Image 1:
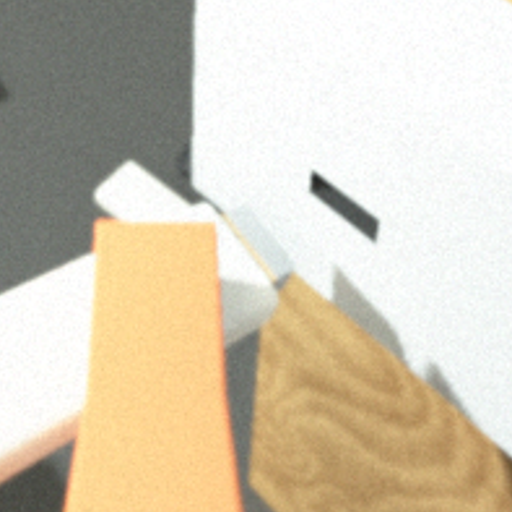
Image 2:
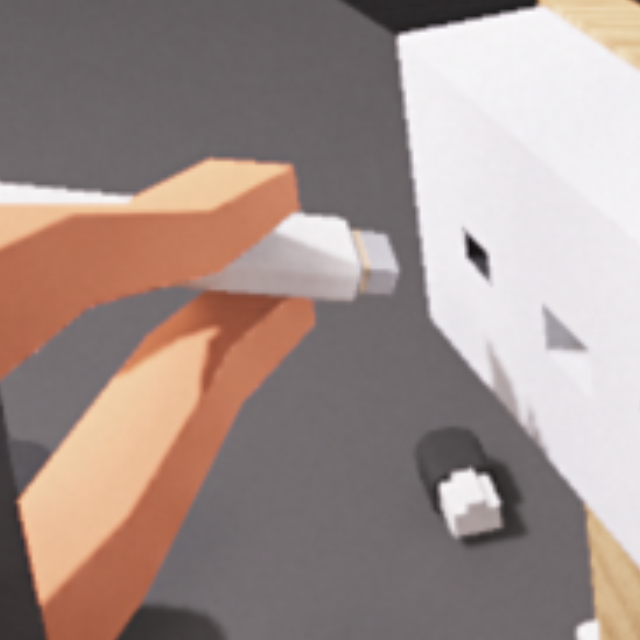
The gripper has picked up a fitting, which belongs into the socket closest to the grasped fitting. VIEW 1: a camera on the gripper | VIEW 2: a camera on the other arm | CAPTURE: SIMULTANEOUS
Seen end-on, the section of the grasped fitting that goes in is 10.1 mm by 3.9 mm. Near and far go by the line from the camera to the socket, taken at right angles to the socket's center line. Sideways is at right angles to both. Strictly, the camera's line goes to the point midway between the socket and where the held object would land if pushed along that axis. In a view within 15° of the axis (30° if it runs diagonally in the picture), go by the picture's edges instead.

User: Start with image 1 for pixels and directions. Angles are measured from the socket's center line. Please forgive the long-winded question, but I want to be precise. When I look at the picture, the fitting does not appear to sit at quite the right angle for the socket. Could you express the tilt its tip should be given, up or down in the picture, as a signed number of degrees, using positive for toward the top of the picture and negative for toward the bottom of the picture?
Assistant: +11°

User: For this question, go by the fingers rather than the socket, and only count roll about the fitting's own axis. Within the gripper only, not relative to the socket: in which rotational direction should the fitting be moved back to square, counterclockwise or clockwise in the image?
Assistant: Counterclockwise

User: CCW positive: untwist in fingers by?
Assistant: +9°

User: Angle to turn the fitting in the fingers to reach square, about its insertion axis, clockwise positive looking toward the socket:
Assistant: -9°

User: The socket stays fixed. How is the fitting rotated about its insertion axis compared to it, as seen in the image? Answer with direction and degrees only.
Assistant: clockwise 10 degrees

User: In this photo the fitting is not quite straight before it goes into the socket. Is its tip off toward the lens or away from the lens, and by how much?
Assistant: Away from the lens, 15°

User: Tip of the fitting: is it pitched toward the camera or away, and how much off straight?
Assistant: Away, 15°

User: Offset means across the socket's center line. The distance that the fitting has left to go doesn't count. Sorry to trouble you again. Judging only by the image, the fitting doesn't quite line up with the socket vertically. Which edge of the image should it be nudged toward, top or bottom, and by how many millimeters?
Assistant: Bottom, 3.2 mm

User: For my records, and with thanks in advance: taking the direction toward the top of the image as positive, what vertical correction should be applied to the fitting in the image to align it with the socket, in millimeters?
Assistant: -3.2 mm

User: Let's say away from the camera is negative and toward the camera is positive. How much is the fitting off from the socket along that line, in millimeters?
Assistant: -1.0 mm

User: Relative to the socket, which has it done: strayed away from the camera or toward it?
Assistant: away

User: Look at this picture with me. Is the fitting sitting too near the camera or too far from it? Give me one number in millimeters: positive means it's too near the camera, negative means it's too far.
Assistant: -1.0 mm
